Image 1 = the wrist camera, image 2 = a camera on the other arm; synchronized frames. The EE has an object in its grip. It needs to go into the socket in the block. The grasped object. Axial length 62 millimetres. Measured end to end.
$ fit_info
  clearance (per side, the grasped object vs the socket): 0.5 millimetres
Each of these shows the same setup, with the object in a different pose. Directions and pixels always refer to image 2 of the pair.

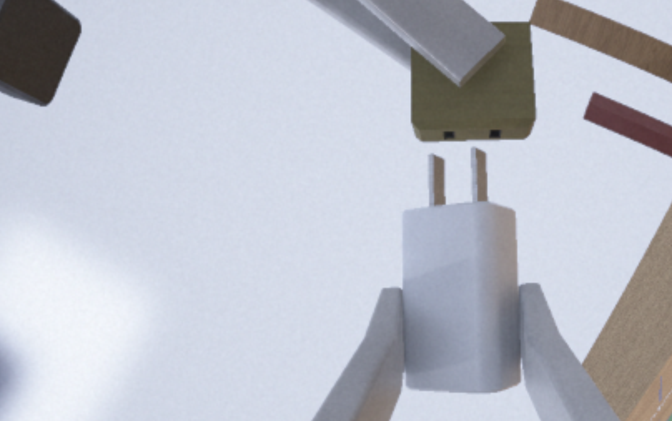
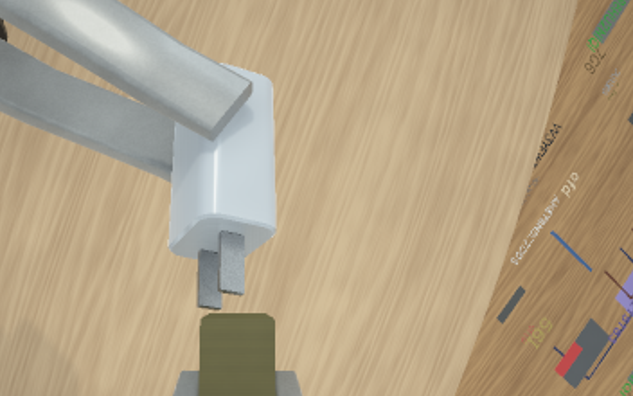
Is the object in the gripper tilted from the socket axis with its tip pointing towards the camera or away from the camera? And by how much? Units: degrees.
0.0°
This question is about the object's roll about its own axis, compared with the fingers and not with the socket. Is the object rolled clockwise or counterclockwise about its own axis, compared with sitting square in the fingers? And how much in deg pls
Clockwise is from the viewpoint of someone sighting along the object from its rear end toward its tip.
27.0° counterclockwise
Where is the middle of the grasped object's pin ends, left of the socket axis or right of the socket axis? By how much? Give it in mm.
4.4 mm left
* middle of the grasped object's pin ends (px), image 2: (219, 301)
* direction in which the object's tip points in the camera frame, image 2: [0.00, 0.95, -0.32]
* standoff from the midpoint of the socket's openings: 6.1 mm

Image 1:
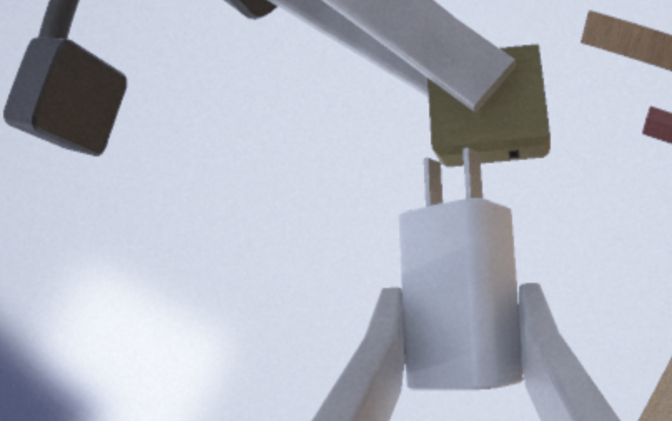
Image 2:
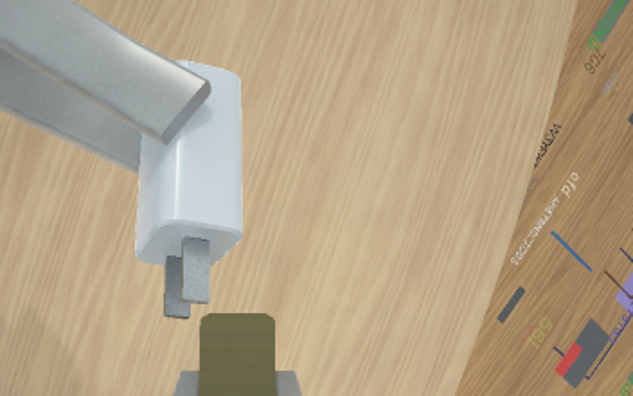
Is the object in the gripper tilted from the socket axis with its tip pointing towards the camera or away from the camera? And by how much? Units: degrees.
0.6° away
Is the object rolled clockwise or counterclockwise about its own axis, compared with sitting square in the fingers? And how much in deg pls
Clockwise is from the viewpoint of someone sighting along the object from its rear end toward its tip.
31.4° counterclockwise
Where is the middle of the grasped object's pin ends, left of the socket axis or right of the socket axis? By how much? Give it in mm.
12.5 mm left
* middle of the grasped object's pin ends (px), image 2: (185, 310)
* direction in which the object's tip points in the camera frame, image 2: [0.01, 0.95, -0.31]
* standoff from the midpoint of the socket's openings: 1.8 mm

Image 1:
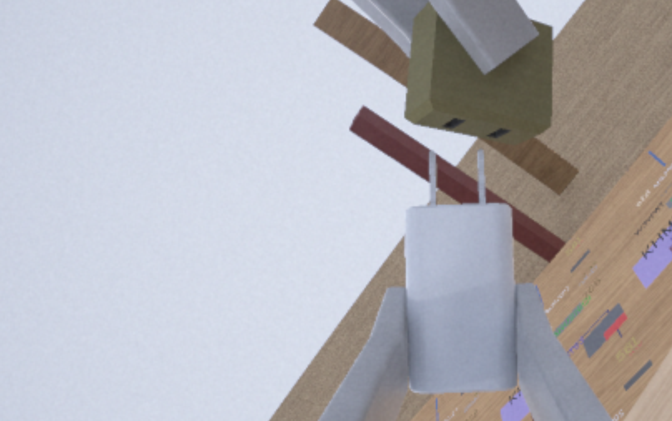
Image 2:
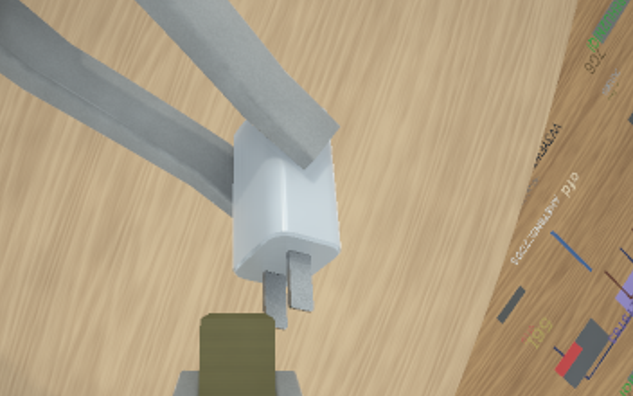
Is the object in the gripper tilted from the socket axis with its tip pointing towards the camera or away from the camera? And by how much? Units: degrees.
5.5° towards
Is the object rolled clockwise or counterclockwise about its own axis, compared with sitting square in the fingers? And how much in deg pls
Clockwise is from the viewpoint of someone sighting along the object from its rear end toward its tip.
0.0°
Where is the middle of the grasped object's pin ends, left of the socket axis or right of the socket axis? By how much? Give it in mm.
12.5 mm right
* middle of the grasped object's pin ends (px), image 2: (287, 319)
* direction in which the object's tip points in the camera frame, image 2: [0.01, 0.91, -0.41]
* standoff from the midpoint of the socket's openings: 3.2 mm
